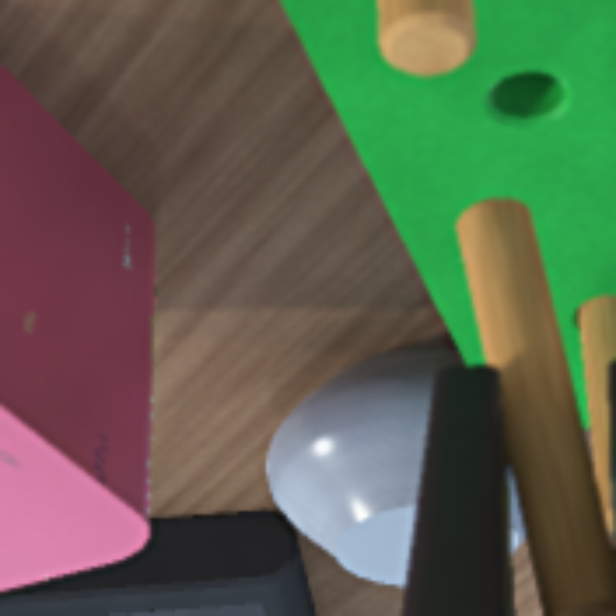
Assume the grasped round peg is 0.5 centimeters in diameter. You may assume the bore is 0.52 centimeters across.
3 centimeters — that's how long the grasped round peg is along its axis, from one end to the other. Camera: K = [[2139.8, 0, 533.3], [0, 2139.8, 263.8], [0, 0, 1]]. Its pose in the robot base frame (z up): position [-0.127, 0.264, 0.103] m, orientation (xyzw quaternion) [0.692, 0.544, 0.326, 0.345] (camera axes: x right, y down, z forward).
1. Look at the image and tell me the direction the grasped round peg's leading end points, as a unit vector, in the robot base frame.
[-0.04, -0.12, -0.99]
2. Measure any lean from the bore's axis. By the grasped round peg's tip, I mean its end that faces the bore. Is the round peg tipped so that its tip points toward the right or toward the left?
Its tip points toward the left.
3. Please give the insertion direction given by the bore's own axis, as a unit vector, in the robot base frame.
[0.00, 0.00, -1.00]
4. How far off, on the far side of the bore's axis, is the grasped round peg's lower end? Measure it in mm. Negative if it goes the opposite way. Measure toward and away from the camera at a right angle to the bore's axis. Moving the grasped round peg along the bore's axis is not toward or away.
0.4
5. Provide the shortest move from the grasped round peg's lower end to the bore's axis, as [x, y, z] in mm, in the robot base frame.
[0.0, 3.0, 0.0]
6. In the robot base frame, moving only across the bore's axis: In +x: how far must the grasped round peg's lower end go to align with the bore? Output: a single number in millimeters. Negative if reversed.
0.0
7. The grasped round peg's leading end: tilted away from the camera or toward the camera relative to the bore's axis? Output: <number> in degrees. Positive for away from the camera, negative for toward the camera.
-1
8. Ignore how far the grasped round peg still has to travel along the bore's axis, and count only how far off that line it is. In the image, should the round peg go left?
No
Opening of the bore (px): [528, 100]
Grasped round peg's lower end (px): [492, 215]
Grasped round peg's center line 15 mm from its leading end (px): [538, 412]
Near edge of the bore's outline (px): [526, 76]
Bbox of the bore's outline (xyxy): [490, 76, 566, 123]
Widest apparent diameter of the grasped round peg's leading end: 61 px
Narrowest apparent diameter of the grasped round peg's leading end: 34 px
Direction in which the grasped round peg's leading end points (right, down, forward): [-0.20, -0.83, 0.53]
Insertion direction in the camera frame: [-0.08, -0.83, 0.55]
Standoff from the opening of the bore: 8.9 mm
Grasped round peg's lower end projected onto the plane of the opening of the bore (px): [484, 108]
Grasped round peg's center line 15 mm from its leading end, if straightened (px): [508, 414]
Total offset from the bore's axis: 3.0 mm
